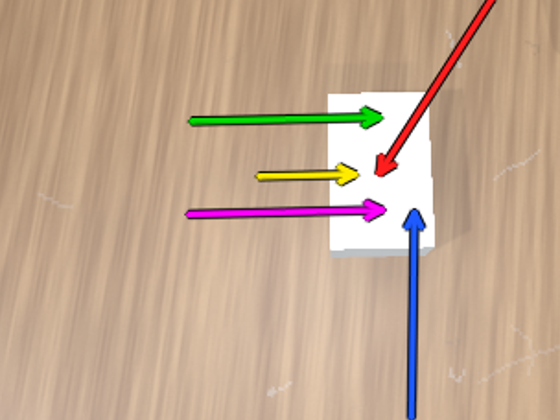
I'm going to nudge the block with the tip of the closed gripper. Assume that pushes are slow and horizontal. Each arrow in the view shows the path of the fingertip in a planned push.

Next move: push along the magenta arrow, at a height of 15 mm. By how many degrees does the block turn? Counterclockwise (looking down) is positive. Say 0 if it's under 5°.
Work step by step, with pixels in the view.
The push goes from (189, 214) to (381, 210).
In the view, it goes mostly right.
The center of mass is at (377, 177). Projected to the push's height, it's at (378, 173).
The push's line passes below the center of mass.
Pushing right, below the center of mass, turns it counterclockwise.
Answer: 28
